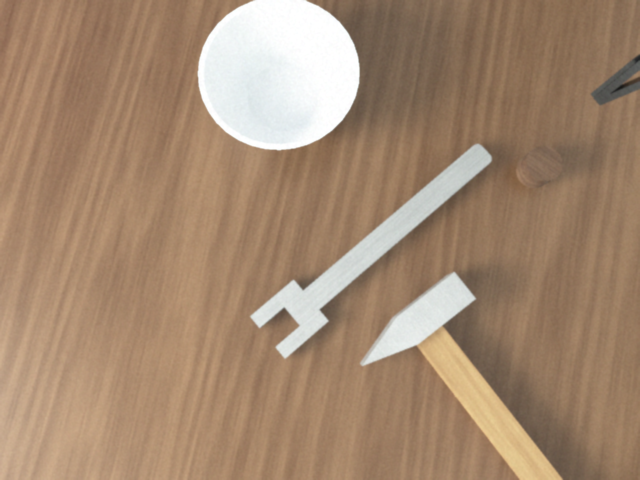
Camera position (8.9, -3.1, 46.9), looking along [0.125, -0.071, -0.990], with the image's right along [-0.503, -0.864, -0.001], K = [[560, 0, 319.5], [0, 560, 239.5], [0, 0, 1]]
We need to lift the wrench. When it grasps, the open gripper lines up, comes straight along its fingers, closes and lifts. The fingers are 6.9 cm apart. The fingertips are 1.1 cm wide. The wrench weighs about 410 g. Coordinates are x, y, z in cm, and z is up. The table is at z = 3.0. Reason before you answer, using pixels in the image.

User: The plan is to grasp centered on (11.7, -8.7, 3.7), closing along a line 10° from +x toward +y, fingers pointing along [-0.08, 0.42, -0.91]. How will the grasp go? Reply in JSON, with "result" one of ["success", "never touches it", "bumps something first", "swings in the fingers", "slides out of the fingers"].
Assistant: Open fingertips: (337, 220) and (395, 287)
Their height above the table: 0.7 cm
Way in: clear.
The fingers overlap it by 0.6 cm from their tips.
Width at the pads: 1.8 cm
Once gripped, the pads press on it head-on.
Weight: about 410 g
Center of mass: (368, 251)
The pads can hold that.
Answer: {"result": "success"}
